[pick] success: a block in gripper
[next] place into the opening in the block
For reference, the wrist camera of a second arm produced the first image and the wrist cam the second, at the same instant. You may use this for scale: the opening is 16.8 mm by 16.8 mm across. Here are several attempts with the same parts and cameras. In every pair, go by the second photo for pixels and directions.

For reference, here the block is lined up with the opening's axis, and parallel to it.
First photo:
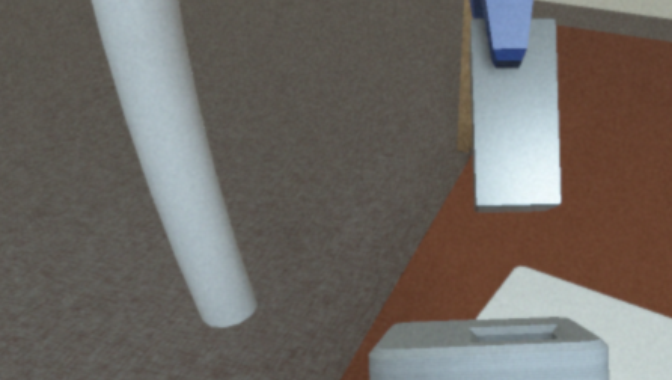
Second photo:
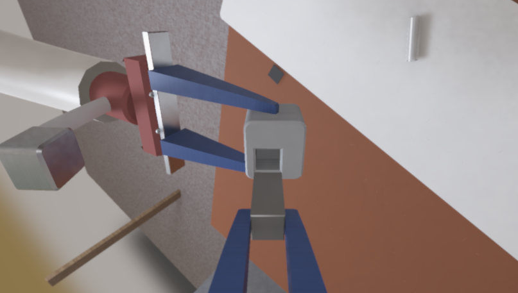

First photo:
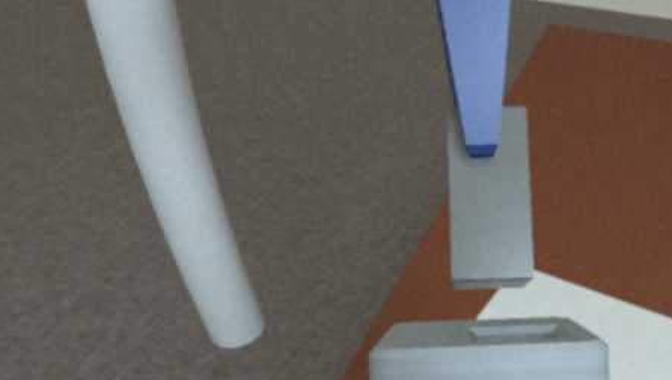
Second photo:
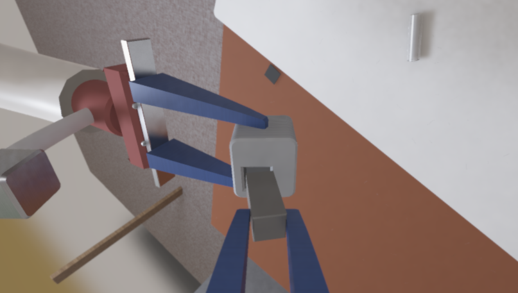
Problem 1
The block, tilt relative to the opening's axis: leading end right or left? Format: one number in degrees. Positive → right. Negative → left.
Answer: -9
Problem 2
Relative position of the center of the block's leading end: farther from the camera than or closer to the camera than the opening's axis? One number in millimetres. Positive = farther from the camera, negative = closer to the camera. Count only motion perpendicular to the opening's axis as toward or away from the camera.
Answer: -5.2
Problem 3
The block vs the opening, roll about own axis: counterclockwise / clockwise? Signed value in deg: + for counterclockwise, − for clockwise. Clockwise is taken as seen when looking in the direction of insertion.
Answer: -1
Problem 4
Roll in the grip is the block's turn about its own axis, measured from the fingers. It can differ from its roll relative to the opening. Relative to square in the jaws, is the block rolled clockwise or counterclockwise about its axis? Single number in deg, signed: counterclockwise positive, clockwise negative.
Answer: 0
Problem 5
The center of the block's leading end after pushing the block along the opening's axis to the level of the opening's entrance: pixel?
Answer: x=260, y=172

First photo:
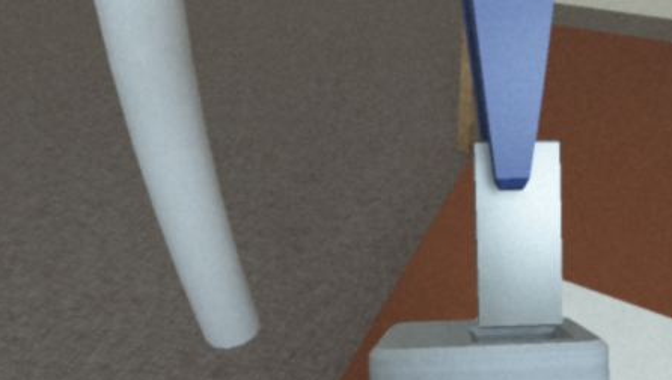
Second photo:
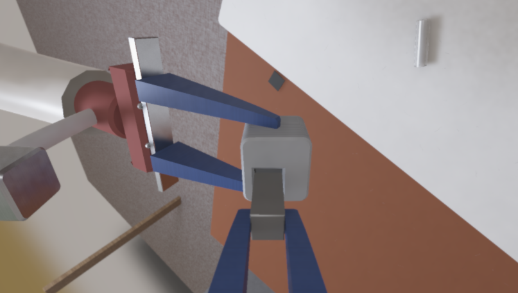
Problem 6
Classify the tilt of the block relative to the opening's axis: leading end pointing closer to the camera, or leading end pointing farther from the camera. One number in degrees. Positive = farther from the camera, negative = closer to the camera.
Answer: 0
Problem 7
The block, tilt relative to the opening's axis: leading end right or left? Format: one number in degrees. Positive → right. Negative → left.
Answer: +1
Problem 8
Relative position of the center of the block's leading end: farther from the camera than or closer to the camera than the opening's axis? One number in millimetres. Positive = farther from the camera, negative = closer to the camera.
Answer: -0.2
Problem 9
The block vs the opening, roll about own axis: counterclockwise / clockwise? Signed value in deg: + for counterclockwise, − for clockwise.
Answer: 0
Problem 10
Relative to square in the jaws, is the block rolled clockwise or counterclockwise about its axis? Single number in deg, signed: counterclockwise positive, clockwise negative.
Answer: 0
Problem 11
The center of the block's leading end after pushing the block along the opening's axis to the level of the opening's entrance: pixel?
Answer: x=268, y=181

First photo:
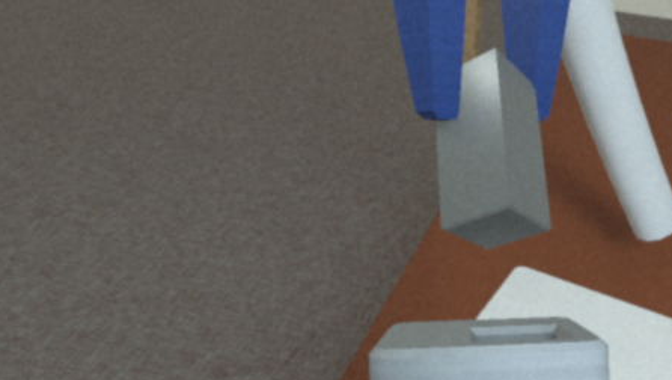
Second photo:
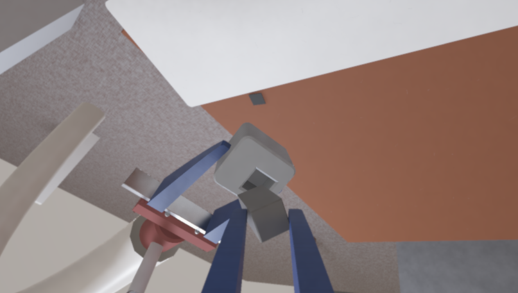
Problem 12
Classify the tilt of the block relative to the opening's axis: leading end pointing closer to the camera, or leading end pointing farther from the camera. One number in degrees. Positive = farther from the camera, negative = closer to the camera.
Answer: +17
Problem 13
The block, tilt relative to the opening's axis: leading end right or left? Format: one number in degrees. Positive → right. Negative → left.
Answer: -13
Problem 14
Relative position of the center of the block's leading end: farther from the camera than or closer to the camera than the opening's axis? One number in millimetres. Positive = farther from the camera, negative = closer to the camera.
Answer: -1.0
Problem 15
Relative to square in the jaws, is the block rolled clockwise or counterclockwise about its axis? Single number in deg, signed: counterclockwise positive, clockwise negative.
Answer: +19
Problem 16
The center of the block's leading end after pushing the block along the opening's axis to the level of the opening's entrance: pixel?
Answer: x=252, y=184

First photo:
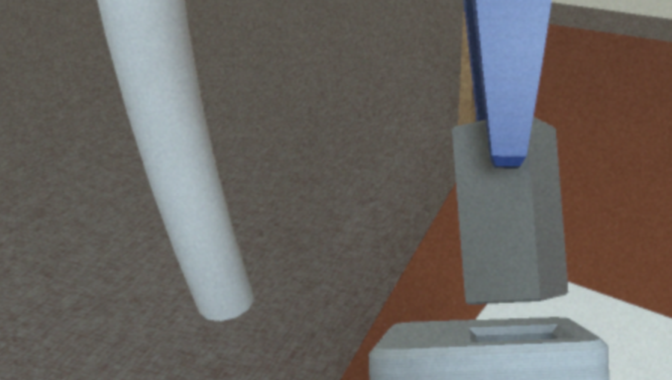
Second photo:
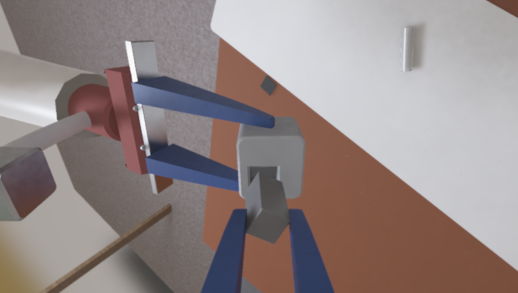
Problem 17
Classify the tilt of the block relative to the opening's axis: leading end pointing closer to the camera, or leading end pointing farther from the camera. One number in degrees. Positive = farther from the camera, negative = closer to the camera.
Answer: +3
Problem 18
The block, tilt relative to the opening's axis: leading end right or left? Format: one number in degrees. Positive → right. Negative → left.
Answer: -2
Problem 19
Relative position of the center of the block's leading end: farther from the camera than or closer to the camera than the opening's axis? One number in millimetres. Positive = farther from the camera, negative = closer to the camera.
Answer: +0.3
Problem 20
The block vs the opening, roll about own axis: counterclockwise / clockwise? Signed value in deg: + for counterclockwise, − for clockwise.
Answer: -30
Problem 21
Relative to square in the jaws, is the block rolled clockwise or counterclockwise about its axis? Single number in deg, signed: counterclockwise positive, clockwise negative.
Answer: -30
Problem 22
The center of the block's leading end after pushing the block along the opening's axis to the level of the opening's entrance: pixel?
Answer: x=263, y=180

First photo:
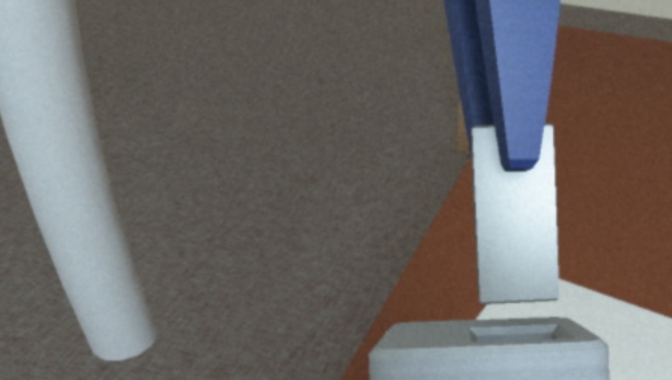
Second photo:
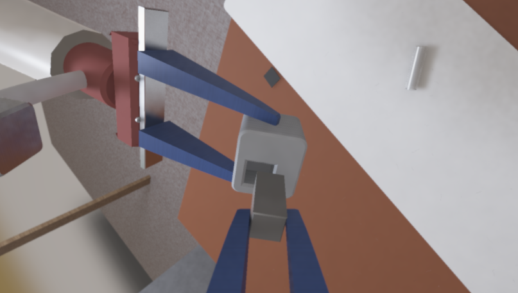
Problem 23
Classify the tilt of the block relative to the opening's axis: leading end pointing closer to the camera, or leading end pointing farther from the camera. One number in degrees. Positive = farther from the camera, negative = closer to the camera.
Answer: +1
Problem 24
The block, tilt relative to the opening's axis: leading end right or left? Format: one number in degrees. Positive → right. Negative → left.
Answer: +1
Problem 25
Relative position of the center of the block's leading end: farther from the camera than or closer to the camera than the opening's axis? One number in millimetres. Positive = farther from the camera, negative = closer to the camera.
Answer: +1.2
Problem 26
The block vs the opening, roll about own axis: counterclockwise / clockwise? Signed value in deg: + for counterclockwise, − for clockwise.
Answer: 0
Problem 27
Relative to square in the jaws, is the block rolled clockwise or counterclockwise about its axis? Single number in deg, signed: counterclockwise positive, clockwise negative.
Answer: -10
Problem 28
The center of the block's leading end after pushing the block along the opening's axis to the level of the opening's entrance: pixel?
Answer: x=268, y=177
